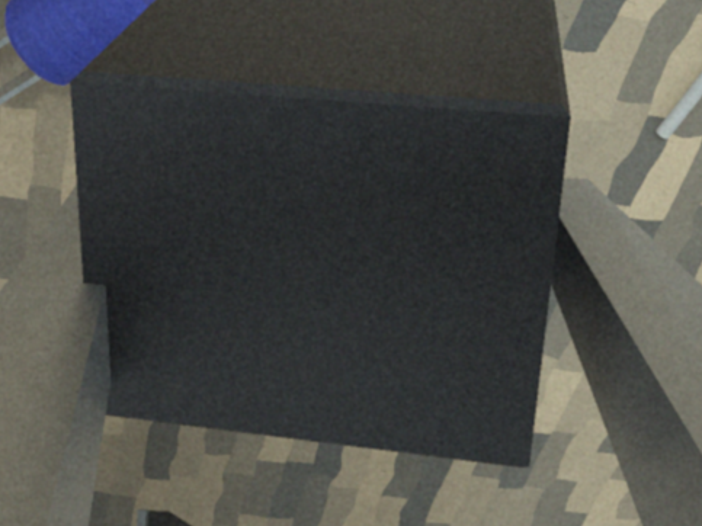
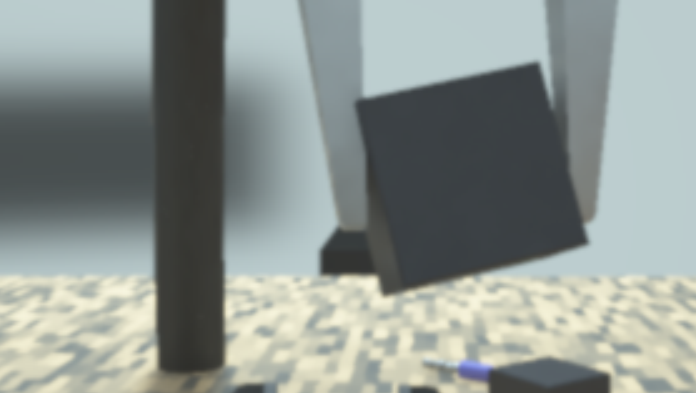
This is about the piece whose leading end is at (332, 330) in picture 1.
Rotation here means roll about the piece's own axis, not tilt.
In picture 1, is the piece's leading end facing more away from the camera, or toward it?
Away

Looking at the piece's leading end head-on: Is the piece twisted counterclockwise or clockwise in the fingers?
Counterclockwise
